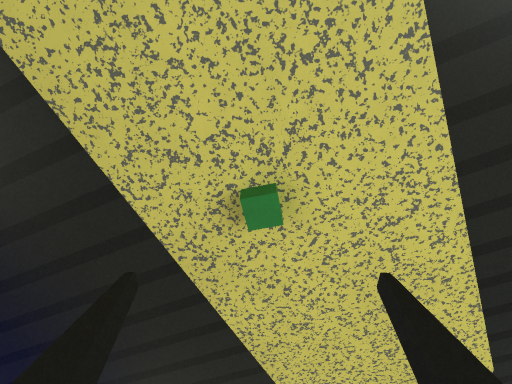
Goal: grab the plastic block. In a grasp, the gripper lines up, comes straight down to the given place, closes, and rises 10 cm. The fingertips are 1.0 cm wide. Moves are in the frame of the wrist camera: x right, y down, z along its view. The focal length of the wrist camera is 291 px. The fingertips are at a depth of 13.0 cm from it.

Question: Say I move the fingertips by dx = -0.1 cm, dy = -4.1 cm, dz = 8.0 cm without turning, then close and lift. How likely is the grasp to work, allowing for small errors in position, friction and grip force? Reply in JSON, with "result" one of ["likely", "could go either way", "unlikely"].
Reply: {"result": "could go either way"}

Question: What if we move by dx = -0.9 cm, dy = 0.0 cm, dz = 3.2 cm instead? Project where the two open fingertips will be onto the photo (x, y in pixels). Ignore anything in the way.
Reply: (144, 260) and (337, 261)

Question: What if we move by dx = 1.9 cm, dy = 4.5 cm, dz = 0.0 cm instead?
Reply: (178, 378) and (420, 379)

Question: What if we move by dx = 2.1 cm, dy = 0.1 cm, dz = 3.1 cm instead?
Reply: (197, 263) and (393, 263)

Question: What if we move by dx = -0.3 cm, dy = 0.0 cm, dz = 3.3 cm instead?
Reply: (155, 261) and (347, 261)
